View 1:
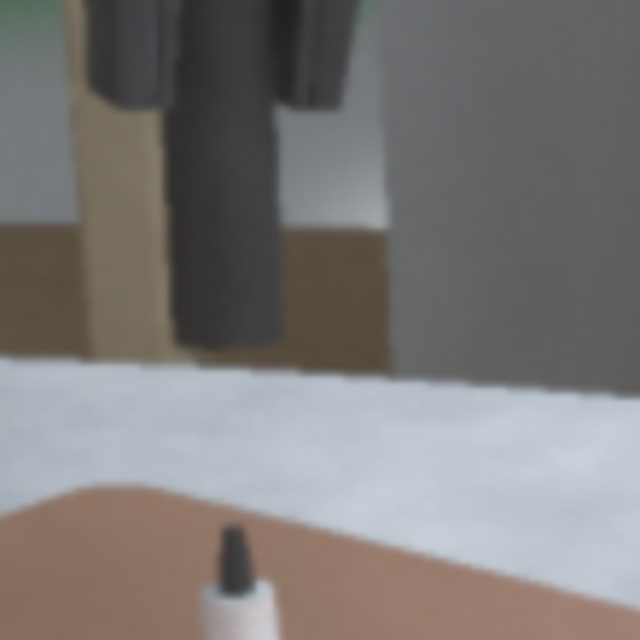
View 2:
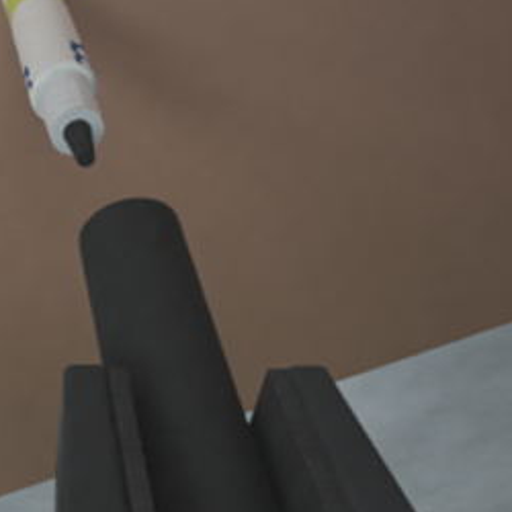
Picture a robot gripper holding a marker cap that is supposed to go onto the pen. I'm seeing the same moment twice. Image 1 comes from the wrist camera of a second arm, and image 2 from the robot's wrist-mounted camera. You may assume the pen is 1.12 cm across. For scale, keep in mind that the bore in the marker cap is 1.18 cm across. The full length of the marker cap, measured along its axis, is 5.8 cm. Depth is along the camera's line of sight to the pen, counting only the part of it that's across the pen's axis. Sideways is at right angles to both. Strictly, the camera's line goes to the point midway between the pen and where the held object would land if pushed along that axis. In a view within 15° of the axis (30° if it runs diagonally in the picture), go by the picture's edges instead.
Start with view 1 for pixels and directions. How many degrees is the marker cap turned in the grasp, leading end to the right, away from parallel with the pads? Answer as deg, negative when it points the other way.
+4
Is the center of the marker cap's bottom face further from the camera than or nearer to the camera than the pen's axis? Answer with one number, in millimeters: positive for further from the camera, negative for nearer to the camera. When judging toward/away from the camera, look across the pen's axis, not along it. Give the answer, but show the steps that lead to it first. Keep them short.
View 1: leading end at x=228, y=341, pen at x=233, y=528
View 2: leading end at x=128, y=234, pen at x=86, y=159
Let g be the gap along the axis, d the offset away from view 1's camera, and s the offset to the right in view 1
s ≈ 1.0 mm
In view 1 it looks 24.3 mm out along the axis: 0.95 g + 0.32 d = 24.3
In view 2 it looks 2.3 mm across the axis (right is positive): -0.62 d - 0.79 s = 2.3
Solving: g = 27.3 mm, d = -5.0 mm
So: -5.0
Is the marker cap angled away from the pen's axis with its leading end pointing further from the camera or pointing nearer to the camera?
Nearer
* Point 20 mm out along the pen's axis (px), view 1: x=223, y=387
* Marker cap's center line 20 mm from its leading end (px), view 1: x=221, y=189
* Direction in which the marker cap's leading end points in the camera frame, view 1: [0.04, 0.92, 0.39]
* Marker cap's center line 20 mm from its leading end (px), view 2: x=156, y=340
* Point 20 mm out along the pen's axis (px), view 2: x=110, y=229
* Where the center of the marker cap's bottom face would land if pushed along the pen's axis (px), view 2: x=92, y=135
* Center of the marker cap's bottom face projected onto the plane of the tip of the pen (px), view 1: x=241, y=539
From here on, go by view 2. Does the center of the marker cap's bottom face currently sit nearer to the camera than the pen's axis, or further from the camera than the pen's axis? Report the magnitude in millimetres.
Nearer, 4.5 mm
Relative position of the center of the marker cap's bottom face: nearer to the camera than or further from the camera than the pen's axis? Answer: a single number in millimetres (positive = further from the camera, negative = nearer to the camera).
-4.5
